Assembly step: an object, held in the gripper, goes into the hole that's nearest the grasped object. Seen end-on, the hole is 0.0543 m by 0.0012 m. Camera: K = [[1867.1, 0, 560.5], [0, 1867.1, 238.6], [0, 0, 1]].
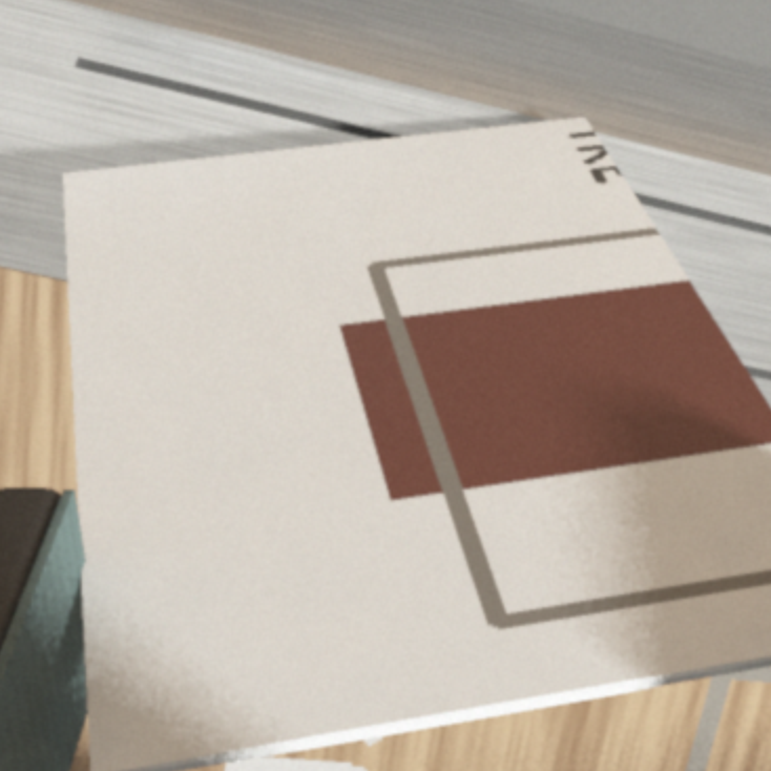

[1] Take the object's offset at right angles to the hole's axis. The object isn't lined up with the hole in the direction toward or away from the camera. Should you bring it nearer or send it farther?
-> Farther
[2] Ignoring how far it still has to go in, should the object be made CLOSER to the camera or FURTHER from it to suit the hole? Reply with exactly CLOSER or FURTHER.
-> FURTHER
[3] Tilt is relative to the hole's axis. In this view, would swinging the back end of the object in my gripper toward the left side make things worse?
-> No
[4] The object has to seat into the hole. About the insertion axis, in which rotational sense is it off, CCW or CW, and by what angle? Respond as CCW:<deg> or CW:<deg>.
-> CCW:18
